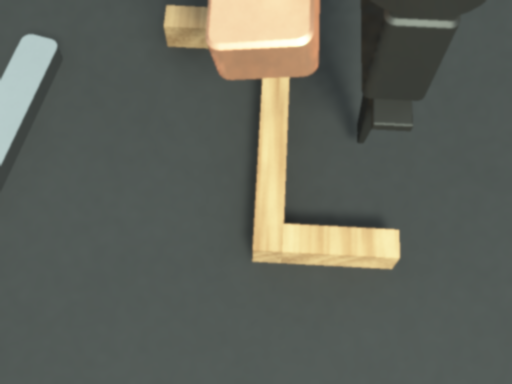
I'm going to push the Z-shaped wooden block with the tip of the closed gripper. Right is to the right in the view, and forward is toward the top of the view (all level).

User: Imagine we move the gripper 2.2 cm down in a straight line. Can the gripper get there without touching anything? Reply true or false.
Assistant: false
